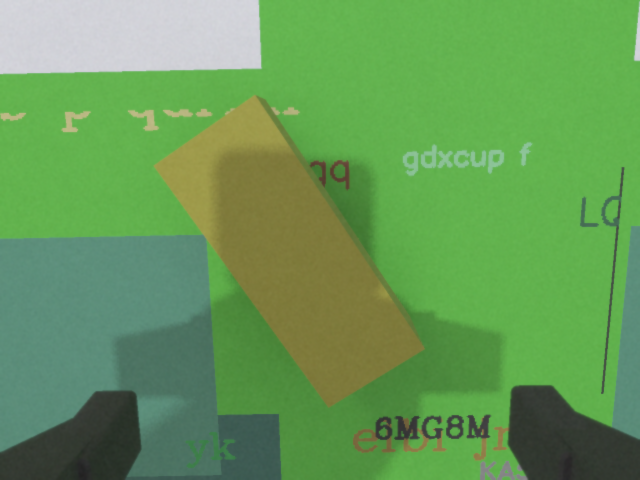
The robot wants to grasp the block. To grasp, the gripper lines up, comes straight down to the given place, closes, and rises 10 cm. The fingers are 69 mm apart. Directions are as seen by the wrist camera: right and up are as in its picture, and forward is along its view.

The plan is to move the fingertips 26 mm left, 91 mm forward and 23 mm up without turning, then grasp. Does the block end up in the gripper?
No

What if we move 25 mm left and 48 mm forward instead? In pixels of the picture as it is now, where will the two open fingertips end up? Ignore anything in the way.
(106, 364) and (359, 360)

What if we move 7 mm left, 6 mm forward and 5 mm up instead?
(112, 386) and (460, 382)
